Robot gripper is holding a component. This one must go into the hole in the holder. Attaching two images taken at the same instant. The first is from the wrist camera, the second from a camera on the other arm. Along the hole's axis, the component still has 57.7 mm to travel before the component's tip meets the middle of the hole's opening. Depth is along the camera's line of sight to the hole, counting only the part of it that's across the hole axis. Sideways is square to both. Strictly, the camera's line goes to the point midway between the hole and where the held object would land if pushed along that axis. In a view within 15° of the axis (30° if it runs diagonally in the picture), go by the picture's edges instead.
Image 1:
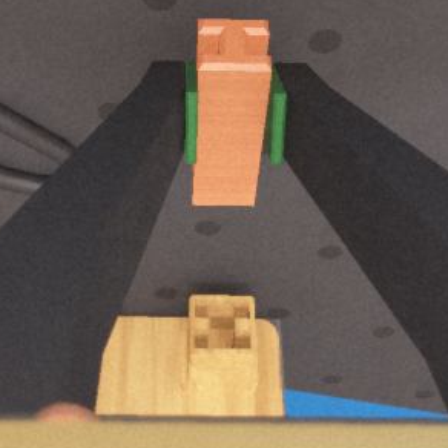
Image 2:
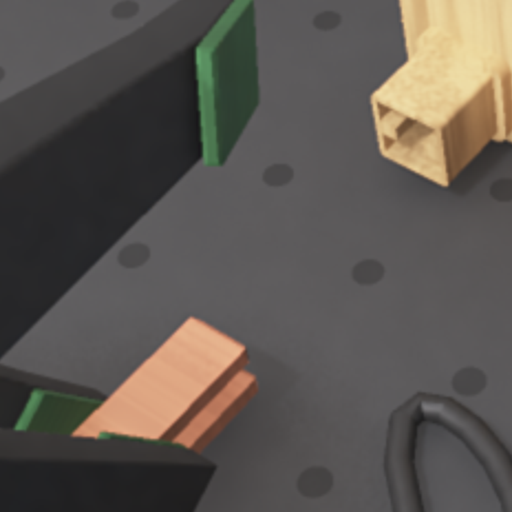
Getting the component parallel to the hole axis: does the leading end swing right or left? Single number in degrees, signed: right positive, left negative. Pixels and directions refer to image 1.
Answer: 0.0
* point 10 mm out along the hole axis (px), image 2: [378, 172]
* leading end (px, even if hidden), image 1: [222, 183]
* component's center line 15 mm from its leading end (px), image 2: [170, 410]

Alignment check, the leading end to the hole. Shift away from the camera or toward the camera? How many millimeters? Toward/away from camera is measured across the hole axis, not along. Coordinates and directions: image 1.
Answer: 1.7 mm toward

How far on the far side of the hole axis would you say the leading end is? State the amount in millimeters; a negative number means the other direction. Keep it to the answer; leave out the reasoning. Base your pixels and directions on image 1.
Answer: +1.7
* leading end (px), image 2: [228, 351]
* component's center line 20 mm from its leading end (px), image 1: [227, 121]
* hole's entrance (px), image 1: [222, 323]
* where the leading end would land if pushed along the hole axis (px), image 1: [211, 317]
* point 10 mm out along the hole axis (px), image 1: [224, 304]
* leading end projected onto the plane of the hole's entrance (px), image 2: [422, 153]
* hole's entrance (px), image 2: [409, 141]

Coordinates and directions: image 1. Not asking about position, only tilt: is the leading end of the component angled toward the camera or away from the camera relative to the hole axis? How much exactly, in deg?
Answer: 0.0°

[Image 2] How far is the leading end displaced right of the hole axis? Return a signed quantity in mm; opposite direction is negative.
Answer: +3.5

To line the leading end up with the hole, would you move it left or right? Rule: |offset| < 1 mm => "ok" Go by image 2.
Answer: left
